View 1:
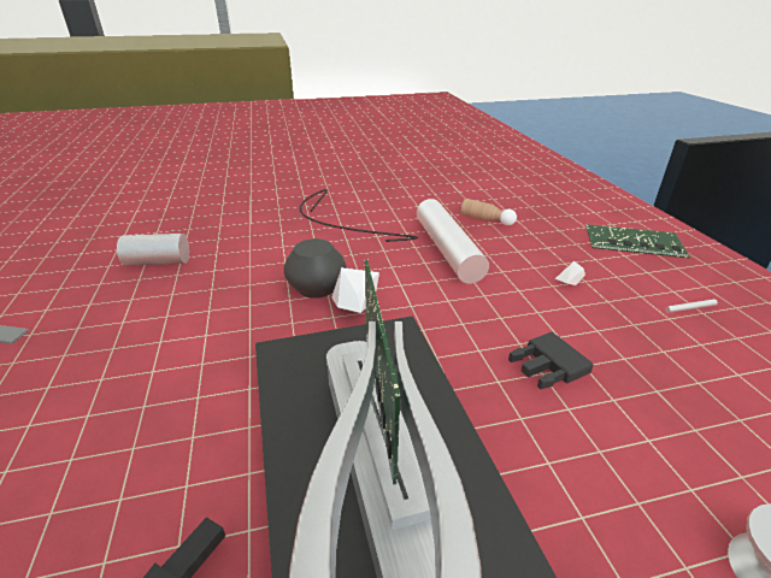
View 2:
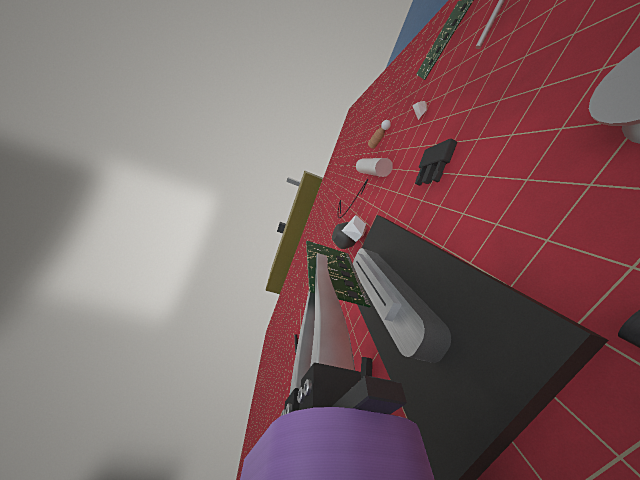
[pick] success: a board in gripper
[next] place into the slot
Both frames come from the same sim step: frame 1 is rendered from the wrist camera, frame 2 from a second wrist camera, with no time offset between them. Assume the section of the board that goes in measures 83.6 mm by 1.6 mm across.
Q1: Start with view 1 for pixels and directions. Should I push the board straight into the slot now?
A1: Not yet. Roll the board 7 deg anticlockwise, as seen from its back end. Then slide it straight in.
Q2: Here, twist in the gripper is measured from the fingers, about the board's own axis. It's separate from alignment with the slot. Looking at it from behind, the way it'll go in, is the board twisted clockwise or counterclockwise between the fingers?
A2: counterclockwise
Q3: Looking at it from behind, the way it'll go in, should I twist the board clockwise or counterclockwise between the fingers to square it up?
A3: clockwise
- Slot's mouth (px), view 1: [379, 418]
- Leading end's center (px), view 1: [379, 401]
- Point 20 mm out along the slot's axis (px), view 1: [378, 388]
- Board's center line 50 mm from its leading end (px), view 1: [379, 315]
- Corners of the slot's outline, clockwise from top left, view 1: [358, 362], [361, 361], [407, 494], [403, 495]
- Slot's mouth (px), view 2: [368, 278]
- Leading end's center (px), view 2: [357, 275]
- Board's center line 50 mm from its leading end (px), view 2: [307, 261]
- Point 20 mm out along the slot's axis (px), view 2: [349, 273]
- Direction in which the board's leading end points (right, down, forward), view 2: [0.93, 0.30, 0.23]
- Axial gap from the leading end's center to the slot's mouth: 12 mm
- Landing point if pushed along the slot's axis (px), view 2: [368, 278]
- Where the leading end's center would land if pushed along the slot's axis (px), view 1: [379, 418]
